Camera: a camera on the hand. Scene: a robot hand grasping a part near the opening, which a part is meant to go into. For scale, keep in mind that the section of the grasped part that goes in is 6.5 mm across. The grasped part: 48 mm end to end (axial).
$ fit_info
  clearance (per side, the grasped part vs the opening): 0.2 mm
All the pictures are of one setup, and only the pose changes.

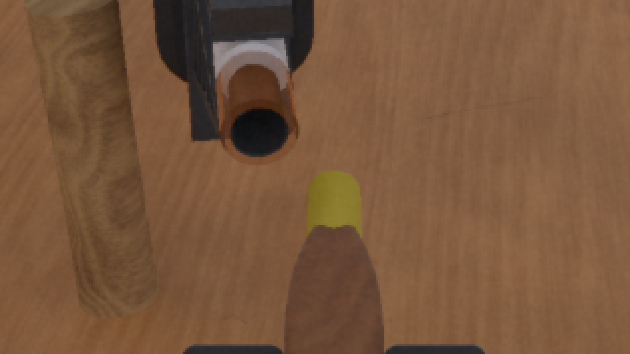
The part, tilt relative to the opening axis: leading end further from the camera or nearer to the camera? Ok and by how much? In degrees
1° further
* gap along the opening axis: 0.3 cm

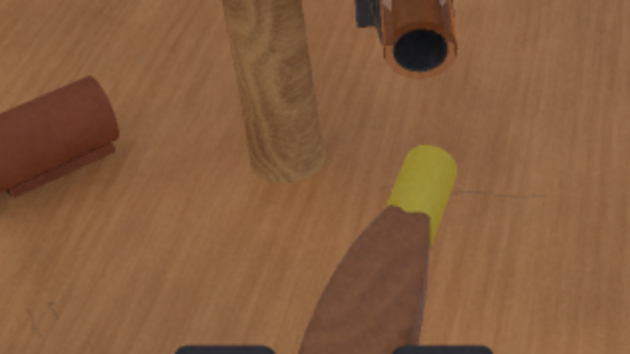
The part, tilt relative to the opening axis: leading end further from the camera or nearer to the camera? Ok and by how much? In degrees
0°
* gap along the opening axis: 2.0 cm

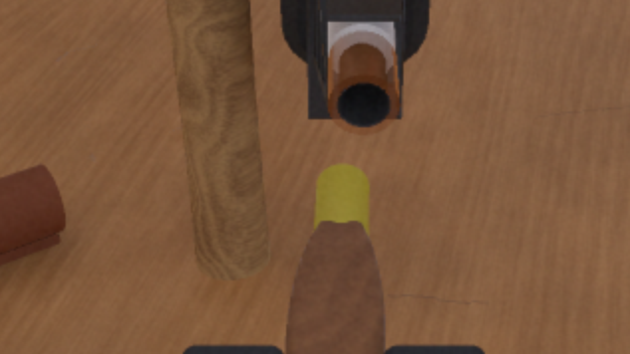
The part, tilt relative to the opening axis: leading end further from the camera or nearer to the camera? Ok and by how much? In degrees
2° nearer
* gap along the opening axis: 1.7 cm

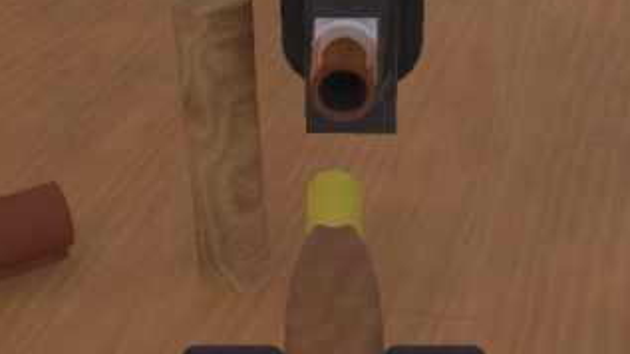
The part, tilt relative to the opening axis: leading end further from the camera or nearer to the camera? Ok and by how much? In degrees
3° nearer
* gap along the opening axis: 2.8 cm

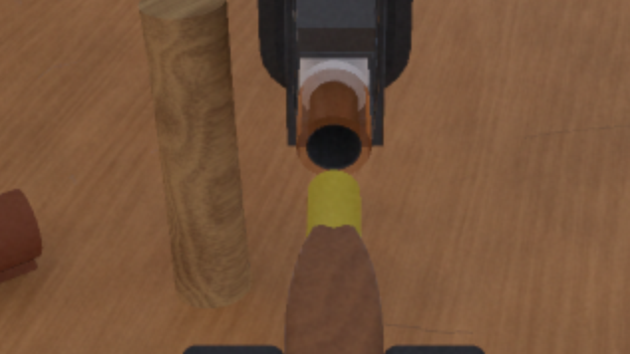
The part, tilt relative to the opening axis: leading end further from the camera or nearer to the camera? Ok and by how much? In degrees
0°
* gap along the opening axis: 0.9 cm

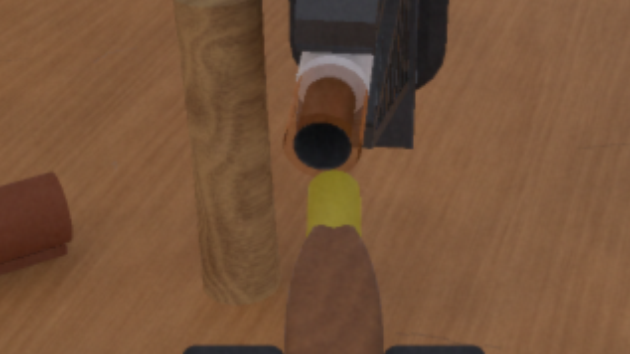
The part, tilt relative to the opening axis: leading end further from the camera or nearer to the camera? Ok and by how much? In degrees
1° further
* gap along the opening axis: 0.2 cm

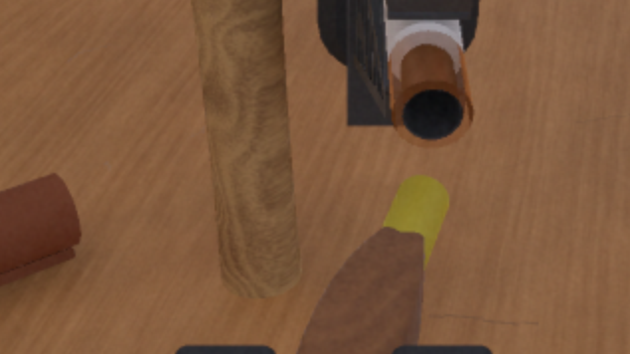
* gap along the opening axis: 0.1 cm
